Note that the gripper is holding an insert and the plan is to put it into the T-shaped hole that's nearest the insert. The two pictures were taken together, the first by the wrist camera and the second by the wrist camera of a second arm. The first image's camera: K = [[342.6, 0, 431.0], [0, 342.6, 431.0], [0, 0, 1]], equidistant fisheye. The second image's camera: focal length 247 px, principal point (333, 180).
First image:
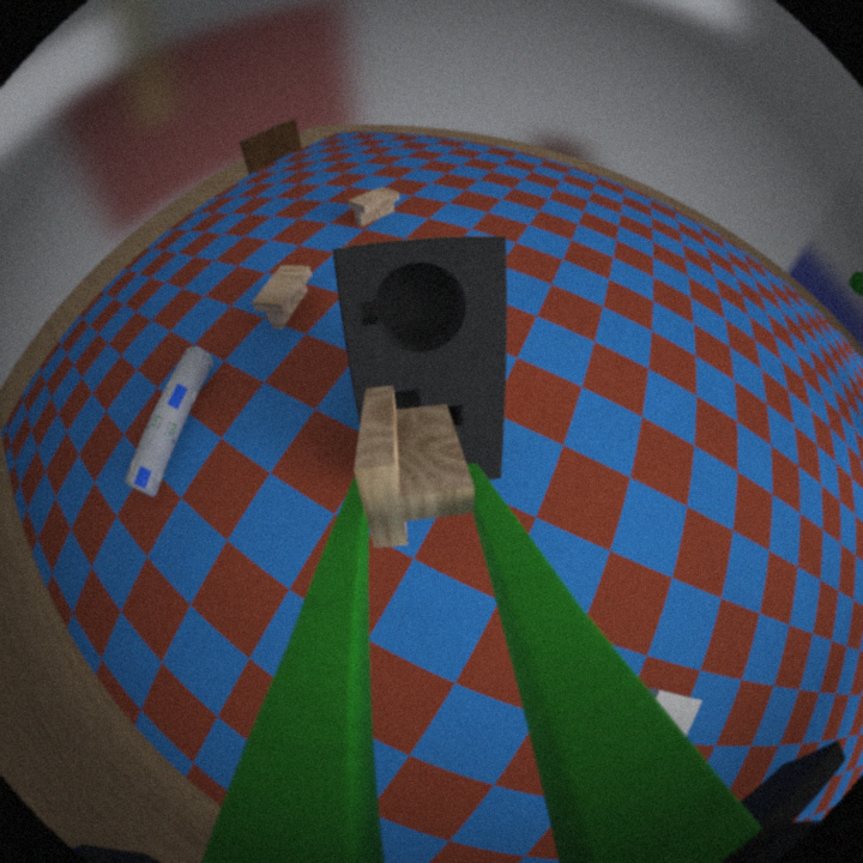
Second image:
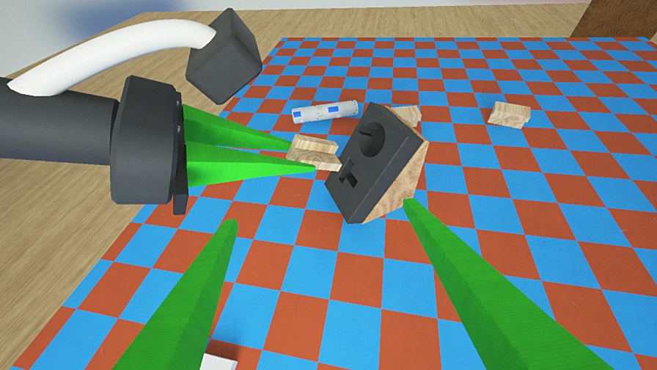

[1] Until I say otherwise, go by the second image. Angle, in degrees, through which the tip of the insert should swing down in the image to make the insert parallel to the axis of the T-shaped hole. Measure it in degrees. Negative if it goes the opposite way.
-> 0
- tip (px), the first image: (409, 419)
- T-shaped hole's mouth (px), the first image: (428, 419)
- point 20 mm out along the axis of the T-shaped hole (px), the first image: (433, 443)
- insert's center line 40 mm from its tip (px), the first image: (417, 488)
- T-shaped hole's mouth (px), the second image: (348, 176)
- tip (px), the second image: (334, 159)
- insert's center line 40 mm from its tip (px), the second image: (302, 155)
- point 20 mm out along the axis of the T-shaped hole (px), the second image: (334, 175)
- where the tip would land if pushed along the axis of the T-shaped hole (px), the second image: (351, 161)
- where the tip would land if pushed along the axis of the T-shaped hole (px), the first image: (406, 393)

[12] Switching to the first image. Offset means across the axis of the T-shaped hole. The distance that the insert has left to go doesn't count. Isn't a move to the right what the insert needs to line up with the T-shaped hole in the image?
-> Yes

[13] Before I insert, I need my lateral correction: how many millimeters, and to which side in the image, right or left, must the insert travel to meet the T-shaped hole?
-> 7.8 mm, right
